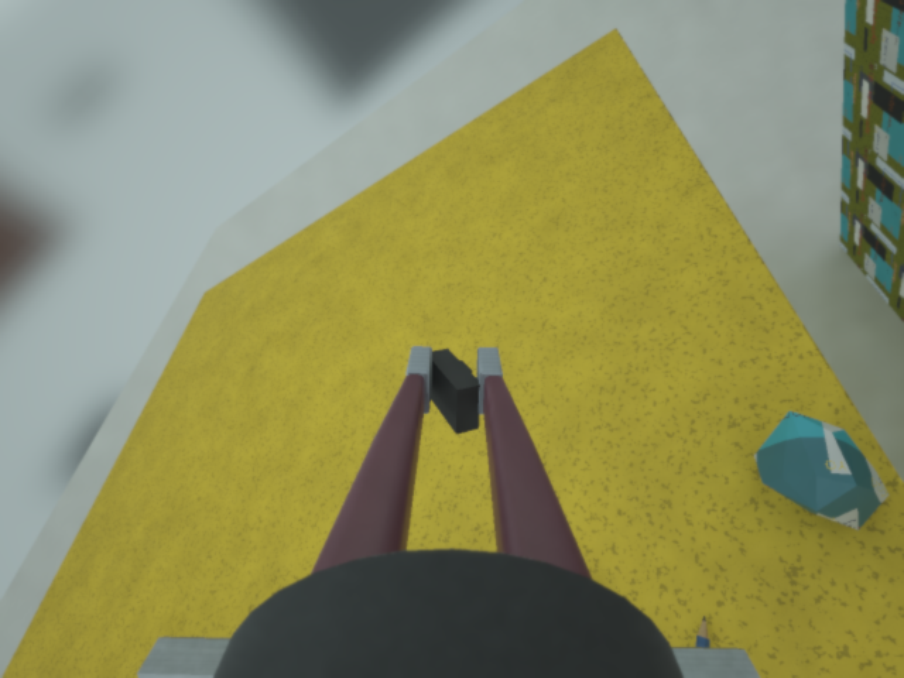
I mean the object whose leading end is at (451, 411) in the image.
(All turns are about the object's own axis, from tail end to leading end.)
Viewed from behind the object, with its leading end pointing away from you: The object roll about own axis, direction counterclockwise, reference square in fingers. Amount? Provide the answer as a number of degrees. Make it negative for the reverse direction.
24.4
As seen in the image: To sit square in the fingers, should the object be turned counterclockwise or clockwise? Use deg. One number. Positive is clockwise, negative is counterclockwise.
24.4
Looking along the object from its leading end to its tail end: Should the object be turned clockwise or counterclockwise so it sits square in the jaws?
Counterclockwise
